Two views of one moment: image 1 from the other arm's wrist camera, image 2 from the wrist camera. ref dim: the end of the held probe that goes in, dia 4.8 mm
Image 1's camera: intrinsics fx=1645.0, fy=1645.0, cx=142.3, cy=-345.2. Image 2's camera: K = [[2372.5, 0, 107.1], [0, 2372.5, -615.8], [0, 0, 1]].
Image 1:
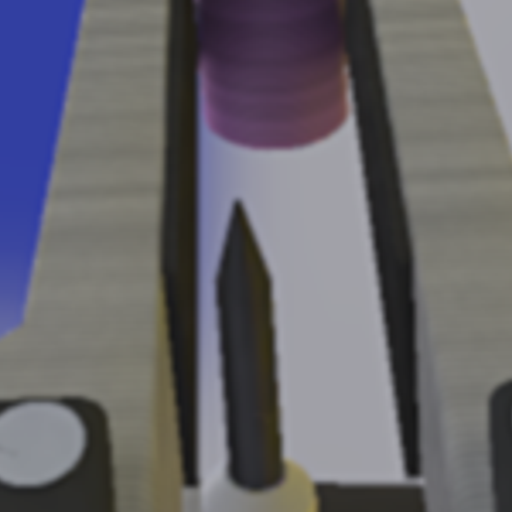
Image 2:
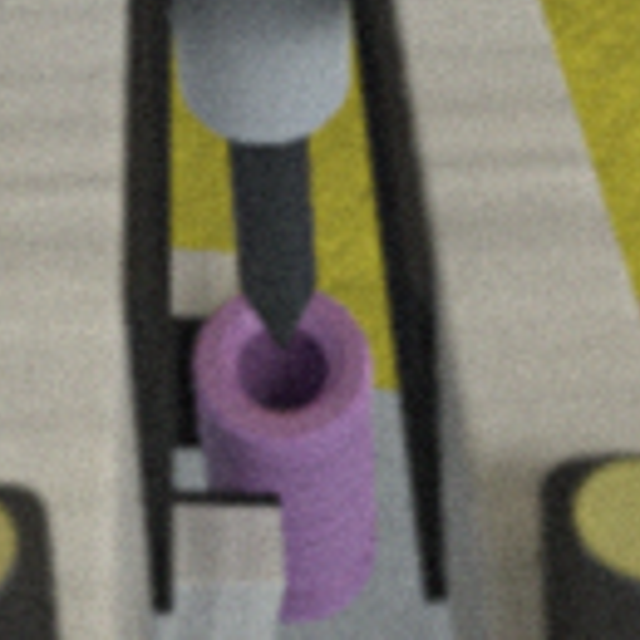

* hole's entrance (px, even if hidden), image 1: (276, 116)
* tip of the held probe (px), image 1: (237, 201)
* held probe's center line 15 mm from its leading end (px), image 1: (248, 364)
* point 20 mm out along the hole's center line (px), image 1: (291, 338)
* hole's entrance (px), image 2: (281, 359)
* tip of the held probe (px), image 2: (281, 345)
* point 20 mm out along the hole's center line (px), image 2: (267, 172)
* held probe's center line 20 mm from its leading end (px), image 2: (268, 149)
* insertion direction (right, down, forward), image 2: [0.08, 0.81, 0.59]
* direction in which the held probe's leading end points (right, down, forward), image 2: [0.08, 0.80, 0.59]
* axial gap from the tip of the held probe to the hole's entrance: 7.3 mm
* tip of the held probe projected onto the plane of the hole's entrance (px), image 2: (286, 410)
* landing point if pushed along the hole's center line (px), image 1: (231, 118)

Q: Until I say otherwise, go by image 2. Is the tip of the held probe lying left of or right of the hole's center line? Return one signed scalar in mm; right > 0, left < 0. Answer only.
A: 0.1

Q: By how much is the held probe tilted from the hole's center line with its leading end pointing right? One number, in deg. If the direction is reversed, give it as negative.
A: 0

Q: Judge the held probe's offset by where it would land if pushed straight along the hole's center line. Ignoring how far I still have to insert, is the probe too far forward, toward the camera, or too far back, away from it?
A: It's too far forward.

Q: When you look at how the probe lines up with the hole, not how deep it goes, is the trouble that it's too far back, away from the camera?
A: No
